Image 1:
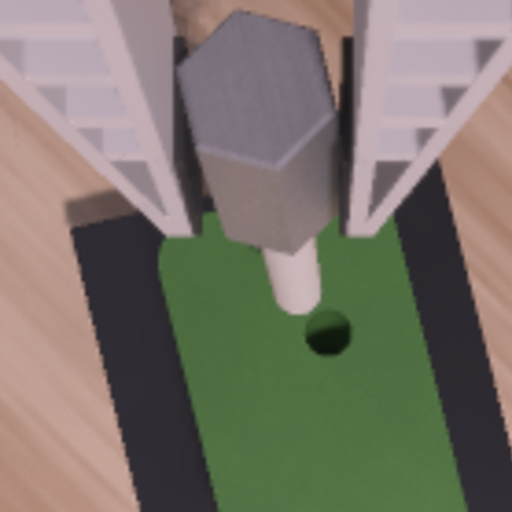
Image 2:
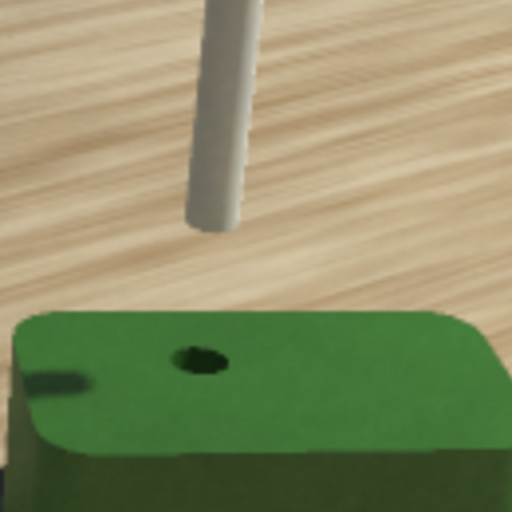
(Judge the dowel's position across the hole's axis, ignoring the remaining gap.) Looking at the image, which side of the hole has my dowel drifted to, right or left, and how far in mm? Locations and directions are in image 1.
Left, 5.4 mm
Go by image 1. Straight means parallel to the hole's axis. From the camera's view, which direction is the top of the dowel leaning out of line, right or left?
Left
